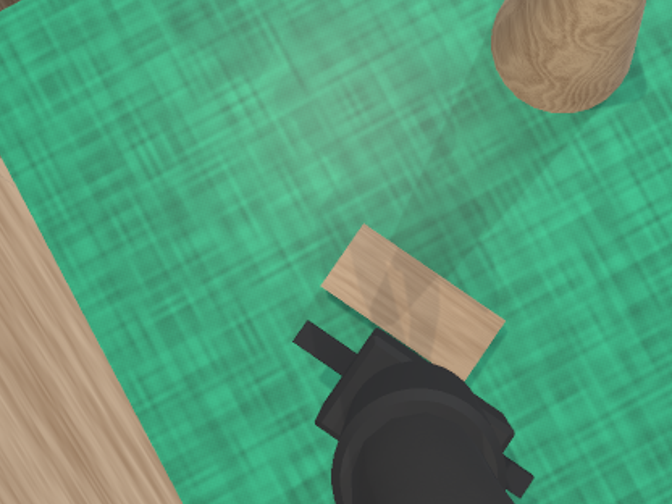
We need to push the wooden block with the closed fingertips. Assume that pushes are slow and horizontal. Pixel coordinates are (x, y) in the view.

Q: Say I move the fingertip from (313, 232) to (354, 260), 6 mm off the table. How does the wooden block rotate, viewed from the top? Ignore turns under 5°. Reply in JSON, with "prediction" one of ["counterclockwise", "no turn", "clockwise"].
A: {"prediction": "no turn"}

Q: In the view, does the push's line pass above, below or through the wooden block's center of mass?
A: Through it

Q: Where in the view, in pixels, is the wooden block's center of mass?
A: (412, 302)
